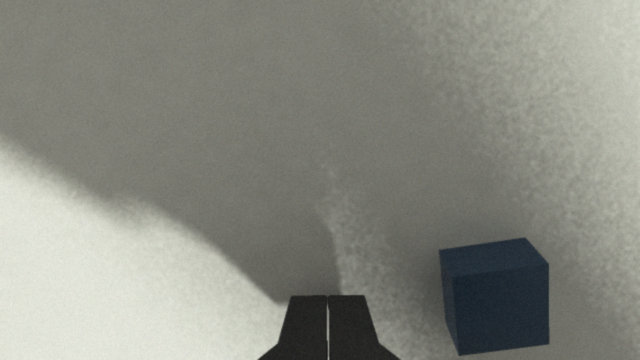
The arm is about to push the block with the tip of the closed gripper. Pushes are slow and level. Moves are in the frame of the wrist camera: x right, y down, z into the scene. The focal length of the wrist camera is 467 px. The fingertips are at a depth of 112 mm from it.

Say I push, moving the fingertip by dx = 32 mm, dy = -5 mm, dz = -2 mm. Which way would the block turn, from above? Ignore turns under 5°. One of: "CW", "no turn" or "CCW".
no turn

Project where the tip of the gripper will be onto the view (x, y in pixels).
(462, 300)

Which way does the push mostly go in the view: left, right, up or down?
right

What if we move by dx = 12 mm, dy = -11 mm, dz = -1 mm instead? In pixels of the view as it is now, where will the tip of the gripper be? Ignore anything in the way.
(380, 273)

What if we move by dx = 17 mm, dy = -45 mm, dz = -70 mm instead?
(533, 47)
